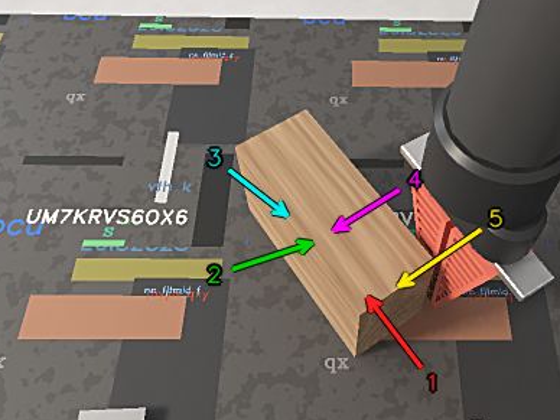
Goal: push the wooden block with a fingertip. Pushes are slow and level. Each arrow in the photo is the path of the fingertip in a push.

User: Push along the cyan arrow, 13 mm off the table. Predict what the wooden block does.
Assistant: It slides along with almost no turn.

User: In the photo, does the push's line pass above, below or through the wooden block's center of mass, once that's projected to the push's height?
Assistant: Through it

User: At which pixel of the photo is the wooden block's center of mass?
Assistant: (330, 232)

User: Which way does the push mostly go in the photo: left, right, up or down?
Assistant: right
